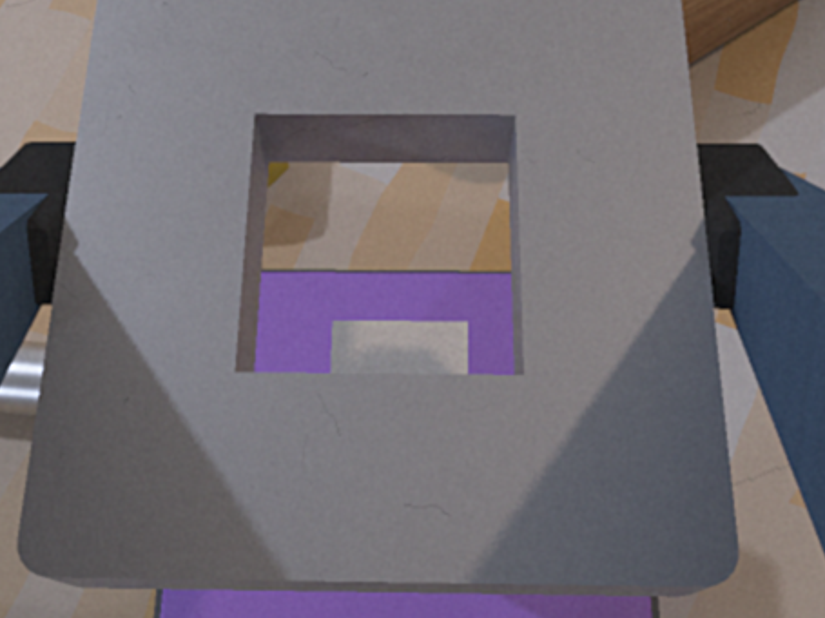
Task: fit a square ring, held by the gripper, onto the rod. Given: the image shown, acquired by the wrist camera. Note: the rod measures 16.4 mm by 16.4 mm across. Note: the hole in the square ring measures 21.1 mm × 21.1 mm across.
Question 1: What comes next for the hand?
It's lined up and straight, so push it straight on.
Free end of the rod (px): (398, 388)
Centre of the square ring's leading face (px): (385, 277)
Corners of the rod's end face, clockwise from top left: (332, 320), (467, 321), (468, 460), (326, 458)
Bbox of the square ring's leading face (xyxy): [52, 23, 711, 597]
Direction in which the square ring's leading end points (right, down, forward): [0.02, 0.44, 0.90]
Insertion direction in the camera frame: [0.02, 0.44, 0.90]
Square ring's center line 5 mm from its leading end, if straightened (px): (383, 257)
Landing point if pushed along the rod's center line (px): (397, 396)
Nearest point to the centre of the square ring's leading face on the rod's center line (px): (388, 266)
